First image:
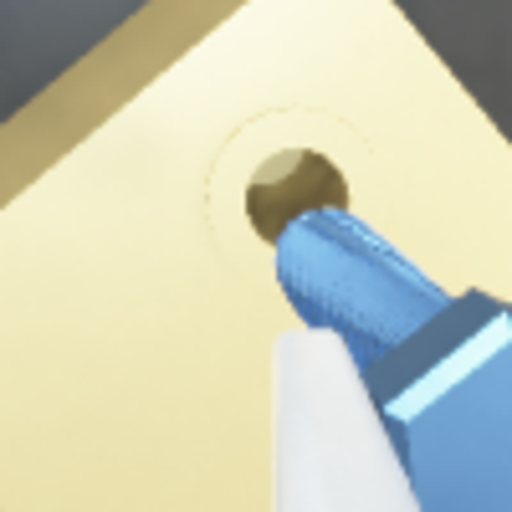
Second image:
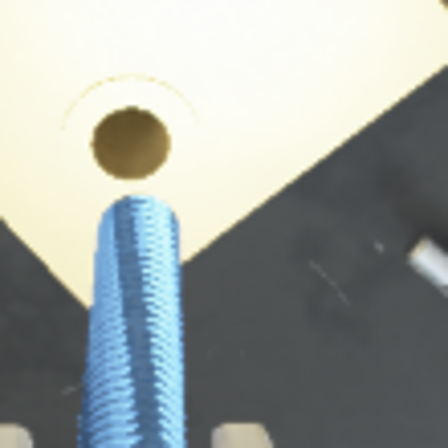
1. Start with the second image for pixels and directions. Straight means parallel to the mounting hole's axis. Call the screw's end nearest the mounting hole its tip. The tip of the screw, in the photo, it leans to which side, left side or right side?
right

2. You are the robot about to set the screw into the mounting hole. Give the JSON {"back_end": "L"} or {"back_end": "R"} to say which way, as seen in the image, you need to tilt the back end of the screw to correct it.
{"back_end": "R"}
